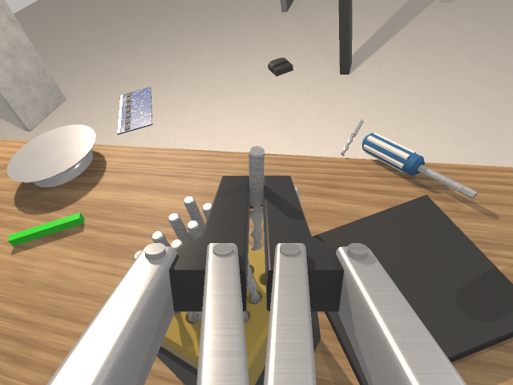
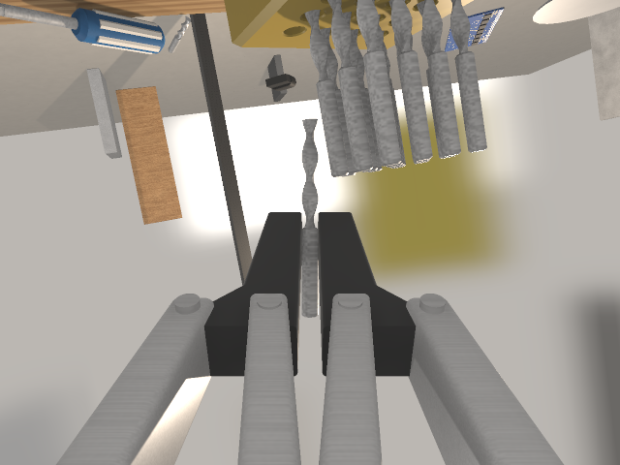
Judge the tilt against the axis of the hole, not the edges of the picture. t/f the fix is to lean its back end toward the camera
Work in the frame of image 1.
false
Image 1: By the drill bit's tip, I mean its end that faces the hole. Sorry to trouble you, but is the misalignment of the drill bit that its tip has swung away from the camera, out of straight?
Yes
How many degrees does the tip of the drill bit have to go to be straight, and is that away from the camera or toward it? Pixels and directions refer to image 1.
8°, toward the camera
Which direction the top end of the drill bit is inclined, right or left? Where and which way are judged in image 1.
It is inclined to the right.
